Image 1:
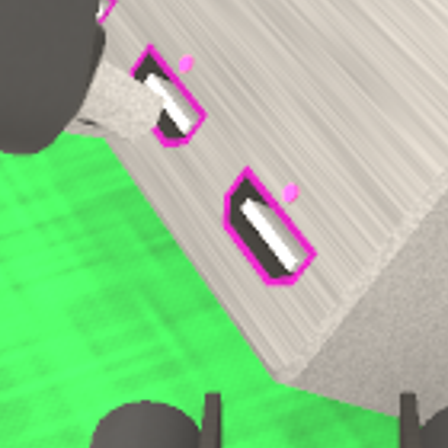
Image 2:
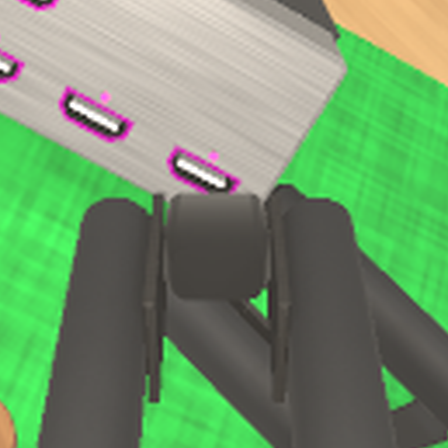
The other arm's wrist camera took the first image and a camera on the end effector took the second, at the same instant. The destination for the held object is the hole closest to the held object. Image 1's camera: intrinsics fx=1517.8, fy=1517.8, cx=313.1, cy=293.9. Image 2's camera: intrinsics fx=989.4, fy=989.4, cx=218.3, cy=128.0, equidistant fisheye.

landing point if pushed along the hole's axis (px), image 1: [294, 195]
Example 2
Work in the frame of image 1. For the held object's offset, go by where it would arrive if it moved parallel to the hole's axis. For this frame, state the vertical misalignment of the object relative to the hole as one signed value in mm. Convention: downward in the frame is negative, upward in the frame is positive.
+4.8 mm
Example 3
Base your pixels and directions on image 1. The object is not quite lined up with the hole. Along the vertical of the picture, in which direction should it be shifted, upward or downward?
Downward
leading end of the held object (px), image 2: [215, 204]
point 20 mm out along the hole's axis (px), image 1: [121, 176]
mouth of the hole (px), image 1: [263, 232]
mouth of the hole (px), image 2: [201, 175]
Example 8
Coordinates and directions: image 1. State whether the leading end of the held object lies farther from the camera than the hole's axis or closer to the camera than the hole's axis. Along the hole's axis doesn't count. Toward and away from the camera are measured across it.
closer
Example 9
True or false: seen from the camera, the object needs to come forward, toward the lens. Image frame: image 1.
False
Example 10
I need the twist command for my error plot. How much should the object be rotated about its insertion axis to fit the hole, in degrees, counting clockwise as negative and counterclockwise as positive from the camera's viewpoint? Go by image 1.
-30°
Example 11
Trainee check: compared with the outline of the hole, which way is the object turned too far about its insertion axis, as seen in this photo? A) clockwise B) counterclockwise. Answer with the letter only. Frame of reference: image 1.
B
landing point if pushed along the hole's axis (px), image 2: [215, 156]
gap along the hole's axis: 25.6 mm
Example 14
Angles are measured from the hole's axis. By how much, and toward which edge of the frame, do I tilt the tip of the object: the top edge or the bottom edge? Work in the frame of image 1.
6° toward the top edge
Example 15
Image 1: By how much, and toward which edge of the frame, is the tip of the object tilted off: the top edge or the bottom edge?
6° toward the bottom edge
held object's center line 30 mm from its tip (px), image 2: [217, 261]
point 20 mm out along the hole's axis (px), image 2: [199, 213]
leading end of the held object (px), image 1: [110, 116]
